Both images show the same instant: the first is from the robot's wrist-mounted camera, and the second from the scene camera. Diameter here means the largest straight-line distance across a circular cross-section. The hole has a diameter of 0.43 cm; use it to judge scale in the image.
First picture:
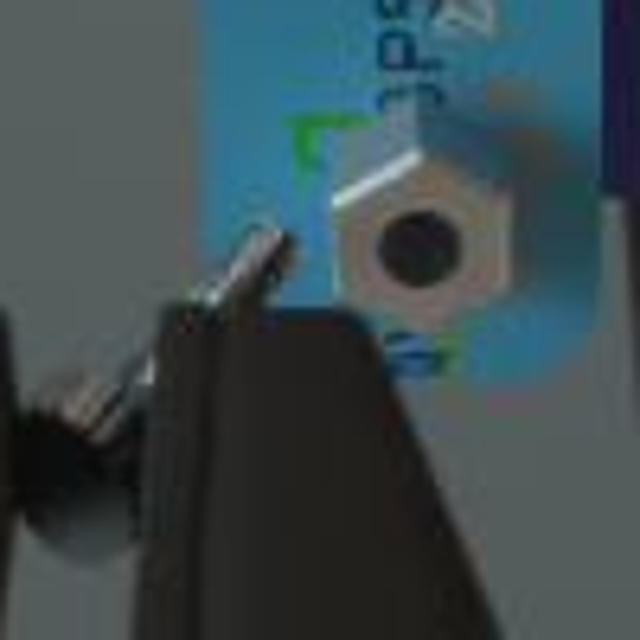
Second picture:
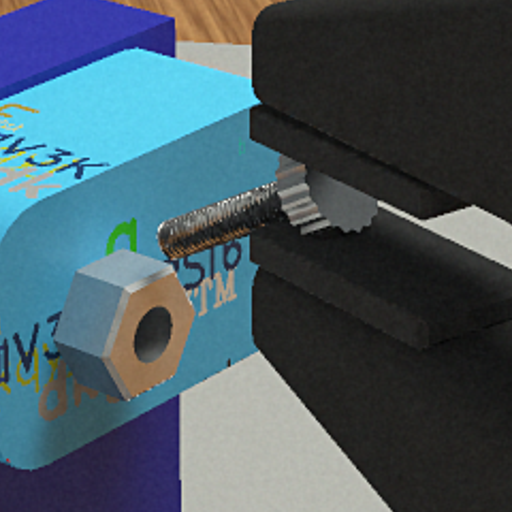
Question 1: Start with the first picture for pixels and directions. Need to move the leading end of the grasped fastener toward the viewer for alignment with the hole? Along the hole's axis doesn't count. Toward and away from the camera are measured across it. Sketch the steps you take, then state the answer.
The first picture: leading end at [275, 243], hole at [420, 249]
The second picture: leading end at [171, 240], hole at [153, 334]
Let g be the gap along the axis, d the offset away from the first picture's camera, and s the offset to the right in the first picture
s ≈ -7.3 mm
In the first picture it looks -0.5 mm out along the axis: 0.61 g + 0.79 d + 0.04 s = -0.5
In the second picture it looks -1.0 mm out along the axis: 0.81 g - 0.51 d + 0.3 s = -1.0
Solving: g = 0.9 mm, d = -0.9 mm
Answer: No
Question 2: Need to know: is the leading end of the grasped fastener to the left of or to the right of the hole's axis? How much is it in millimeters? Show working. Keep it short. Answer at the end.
Leading end at [275, 243], hole at [420, 249]
Gap along the axis ≈ 0.8 mm
Pushed straight in, it lands at [275, 232]
Its miss has a component of 144.5 px to the left
Scale that way ≈ 19.89 px/mm
Offset = 144.5 / 19.89 = 7.3 mm
Answer: Left, 7.3 mm
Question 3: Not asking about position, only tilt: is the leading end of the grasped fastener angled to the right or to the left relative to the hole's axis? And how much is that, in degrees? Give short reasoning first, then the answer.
Leading end at [275, 243]
10 mm back along its center line: [160, 377]
If it were straight, that would be at [266, 396]
The difference has a component of 108.4 px to the left
At about 22.07 px/mm, that's 108.4 / 22.07 = 4.9 mm
Its back end leans asin(4.9 / 10) = 29° that way, so its leading end points to the right
Answer: Right, 29 degrees
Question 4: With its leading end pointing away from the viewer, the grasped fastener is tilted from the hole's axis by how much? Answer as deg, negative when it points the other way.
0
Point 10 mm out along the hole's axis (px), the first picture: [426, 401]
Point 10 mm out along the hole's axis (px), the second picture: [262, 373]
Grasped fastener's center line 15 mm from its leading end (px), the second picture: [319, 188]
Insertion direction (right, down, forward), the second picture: [-0.72, -0.24, 0.65]
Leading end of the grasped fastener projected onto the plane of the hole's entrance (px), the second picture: [162, 237]
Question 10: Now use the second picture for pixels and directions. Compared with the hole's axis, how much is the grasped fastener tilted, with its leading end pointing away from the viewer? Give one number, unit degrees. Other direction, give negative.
16
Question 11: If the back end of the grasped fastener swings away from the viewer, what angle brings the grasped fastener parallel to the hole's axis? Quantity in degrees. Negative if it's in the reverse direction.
16
